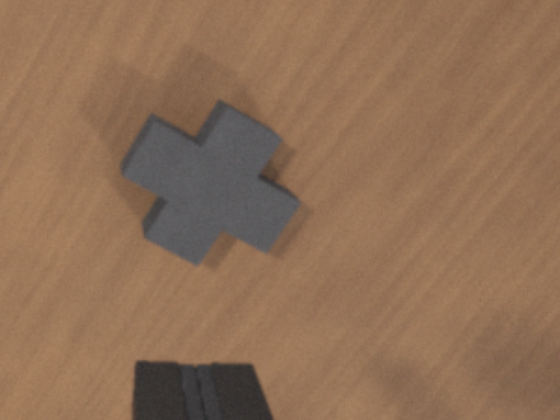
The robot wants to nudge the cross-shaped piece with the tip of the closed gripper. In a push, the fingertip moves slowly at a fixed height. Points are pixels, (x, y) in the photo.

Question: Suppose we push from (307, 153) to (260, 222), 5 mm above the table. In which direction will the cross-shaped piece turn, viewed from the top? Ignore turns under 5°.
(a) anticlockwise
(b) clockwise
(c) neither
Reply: b
